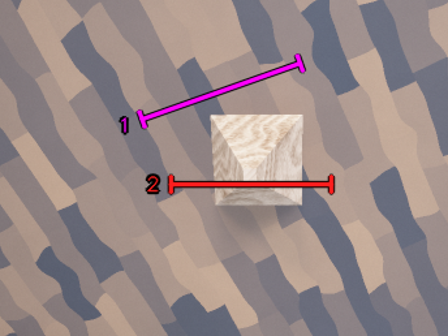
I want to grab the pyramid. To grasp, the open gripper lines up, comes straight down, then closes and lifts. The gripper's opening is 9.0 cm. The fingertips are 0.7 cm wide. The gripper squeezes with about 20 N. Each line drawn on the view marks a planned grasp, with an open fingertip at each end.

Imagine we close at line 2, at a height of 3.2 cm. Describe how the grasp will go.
It's held firmly, and lifts cleanly.
